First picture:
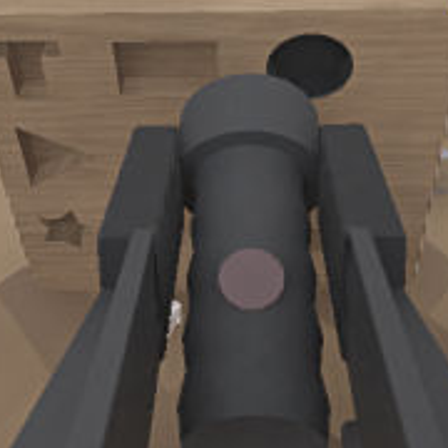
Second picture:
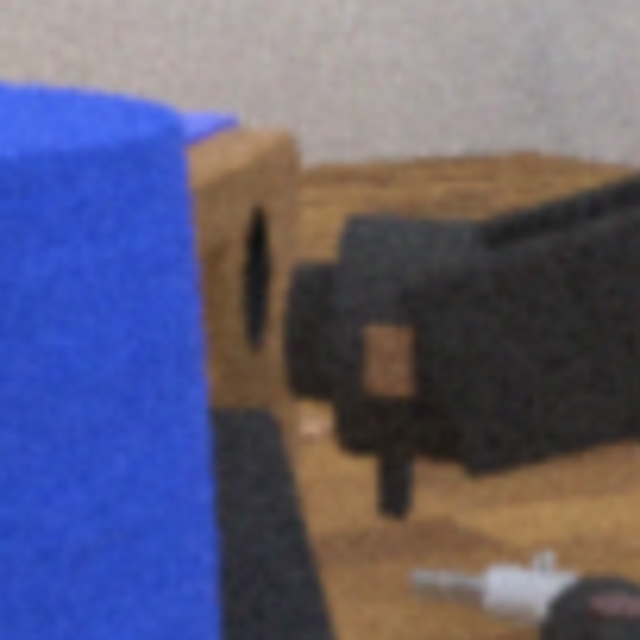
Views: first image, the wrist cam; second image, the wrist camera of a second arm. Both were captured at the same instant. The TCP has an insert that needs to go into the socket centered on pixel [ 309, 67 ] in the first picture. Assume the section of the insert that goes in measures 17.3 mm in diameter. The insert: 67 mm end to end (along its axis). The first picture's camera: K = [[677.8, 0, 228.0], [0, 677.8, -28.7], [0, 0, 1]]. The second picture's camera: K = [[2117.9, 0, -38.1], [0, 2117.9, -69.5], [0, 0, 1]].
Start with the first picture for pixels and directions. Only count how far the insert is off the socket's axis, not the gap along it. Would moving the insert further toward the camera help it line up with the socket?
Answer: Yes

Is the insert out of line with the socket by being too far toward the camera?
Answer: No

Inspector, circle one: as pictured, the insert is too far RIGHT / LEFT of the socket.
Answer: Left

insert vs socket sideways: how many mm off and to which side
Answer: 14.0 mm, left

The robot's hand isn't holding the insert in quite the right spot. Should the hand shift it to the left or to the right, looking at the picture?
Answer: It should shift it to the right.
